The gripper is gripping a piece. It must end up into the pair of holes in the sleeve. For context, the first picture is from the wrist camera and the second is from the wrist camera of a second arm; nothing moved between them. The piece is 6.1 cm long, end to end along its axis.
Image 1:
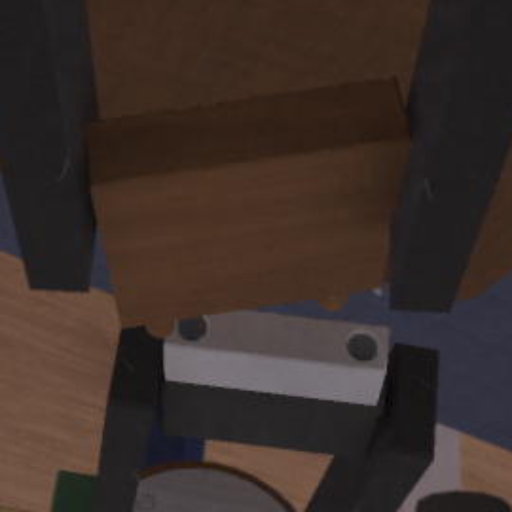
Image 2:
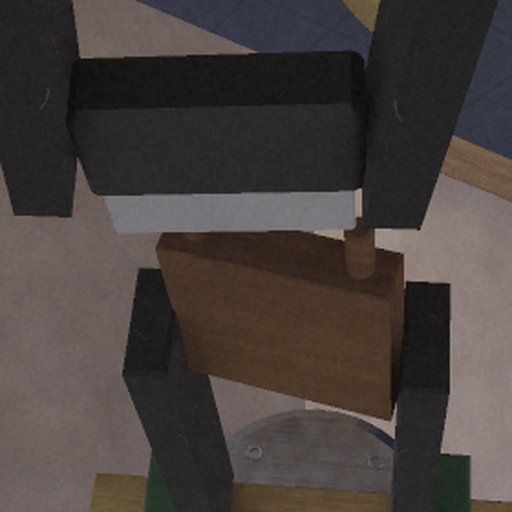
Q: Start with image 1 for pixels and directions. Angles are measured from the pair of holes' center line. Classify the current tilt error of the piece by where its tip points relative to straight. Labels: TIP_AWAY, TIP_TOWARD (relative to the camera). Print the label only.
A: TIP_AWAY

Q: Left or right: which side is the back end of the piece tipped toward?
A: Left

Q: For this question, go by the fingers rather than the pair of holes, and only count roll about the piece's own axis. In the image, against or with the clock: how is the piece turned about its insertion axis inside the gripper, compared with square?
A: against the clock

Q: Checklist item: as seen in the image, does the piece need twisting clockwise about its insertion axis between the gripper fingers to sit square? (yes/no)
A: Yes

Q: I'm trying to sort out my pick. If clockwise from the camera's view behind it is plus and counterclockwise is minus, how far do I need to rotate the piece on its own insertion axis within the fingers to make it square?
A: 12°

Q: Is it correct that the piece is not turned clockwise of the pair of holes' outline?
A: Yes

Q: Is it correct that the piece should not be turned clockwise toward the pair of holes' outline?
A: No

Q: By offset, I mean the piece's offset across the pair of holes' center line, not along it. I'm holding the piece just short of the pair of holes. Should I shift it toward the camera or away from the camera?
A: I should shift it toward the camera.

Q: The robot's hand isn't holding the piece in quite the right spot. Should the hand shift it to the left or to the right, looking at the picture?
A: It should shift it to the right.

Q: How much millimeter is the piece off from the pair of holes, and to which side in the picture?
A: 6 mm to the left
